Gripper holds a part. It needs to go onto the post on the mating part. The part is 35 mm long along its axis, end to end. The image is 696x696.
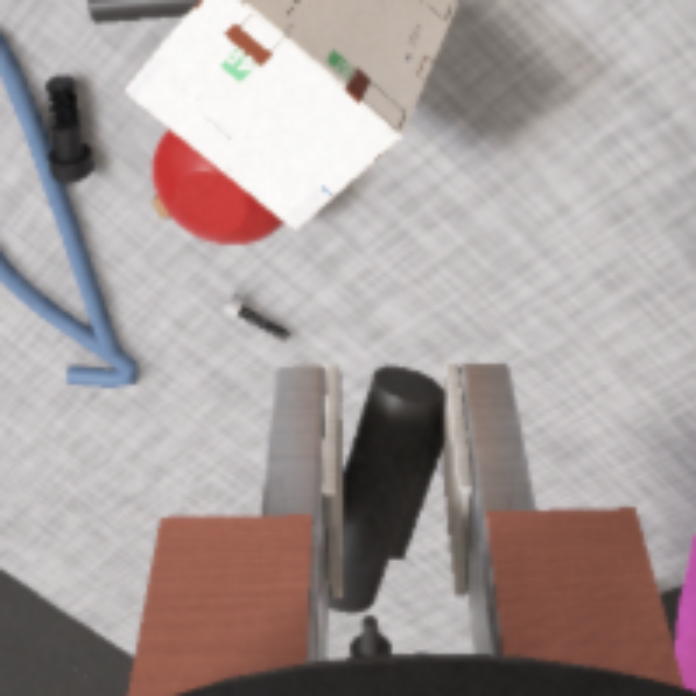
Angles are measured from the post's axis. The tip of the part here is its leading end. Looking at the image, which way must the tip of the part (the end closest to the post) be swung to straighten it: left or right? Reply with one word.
right
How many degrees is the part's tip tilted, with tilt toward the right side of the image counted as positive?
-16°
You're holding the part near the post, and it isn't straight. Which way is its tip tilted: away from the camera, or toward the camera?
toward
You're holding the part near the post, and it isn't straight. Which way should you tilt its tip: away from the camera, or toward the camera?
away
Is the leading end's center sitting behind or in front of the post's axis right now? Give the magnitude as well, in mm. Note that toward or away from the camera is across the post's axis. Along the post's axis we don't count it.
2 mm in front
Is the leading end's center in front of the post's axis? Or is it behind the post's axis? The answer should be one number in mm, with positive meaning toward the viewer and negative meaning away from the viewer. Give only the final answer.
2
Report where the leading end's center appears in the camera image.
(342,592)
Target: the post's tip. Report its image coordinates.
(369,620)
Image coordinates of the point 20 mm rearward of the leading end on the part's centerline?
(378,481)
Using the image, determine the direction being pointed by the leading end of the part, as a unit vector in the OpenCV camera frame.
[-0.29, 0.83, 0.47]
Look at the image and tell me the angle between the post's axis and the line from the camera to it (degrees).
43
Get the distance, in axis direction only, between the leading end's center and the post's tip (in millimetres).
8
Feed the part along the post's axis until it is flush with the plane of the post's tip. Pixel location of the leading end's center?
(344,629)
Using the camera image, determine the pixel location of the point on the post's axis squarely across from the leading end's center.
(368,583)
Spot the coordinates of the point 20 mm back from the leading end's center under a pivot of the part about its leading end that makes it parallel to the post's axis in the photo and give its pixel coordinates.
(337,489)
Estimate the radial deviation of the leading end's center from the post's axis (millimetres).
4
